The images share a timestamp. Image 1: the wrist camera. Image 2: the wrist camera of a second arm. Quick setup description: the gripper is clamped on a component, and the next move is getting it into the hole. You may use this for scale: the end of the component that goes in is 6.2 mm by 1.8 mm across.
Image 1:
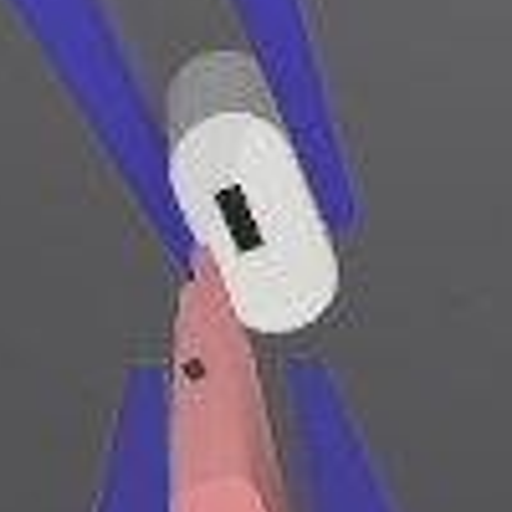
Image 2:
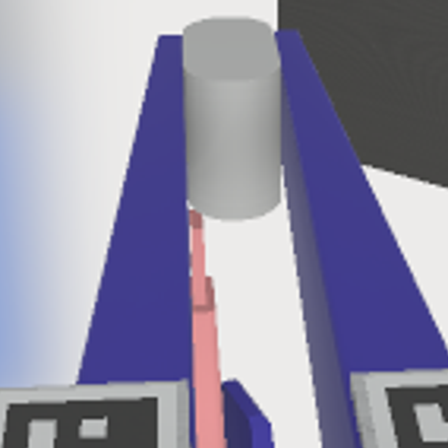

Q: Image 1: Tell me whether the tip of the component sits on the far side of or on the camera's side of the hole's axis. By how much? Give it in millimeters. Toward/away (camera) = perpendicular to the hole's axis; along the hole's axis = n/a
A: Far side, 2.7 mm
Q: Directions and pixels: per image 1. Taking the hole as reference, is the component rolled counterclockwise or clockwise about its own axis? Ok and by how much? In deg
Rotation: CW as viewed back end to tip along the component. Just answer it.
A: Clockwise, 1°
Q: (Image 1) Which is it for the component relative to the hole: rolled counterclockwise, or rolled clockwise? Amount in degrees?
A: Clockwise, 1°
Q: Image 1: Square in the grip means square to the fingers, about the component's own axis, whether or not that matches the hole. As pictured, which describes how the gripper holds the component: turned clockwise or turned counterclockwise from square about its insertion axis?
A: It's held turned counterclockwise from square.
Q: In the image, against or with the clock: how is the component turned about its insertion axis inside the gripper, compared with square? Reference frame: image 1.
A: against the clock
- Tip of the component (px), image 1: x=211, y=271
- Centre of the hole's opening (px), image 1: x=239, y=219
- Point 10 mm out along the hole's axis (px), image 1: x=244, y=260
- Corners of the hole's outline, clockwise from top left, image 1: x=213, y=193, x=238, y=184, x=264, y=244, x=239, y=253
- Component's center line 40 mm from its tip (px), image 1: x=231, y=475
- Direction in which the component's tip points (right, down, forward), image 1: [-0.04, -0.52, 0.85]
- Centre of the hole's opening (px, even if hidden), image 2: x=224, y=184
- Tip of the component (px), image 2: x=196, y=218
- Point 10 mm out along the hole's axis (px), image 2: x=225, y=249
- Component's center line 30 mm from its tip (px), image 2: x=202, y=399
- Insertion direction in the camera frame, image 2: [-0.02, -0.93, -0.38]
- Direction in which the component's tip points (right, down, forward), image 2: [-0.02, -0.93, -0.38]
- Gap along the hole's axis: 5.9 mm
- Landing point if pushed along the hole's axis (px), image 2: x=195, y=180
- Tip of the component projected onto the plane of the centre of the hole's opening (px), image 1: x=209, y=247
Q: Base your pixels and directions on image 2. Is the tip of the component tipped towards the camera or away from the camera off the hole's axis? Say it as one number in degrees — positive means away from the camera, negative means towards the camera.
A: 0
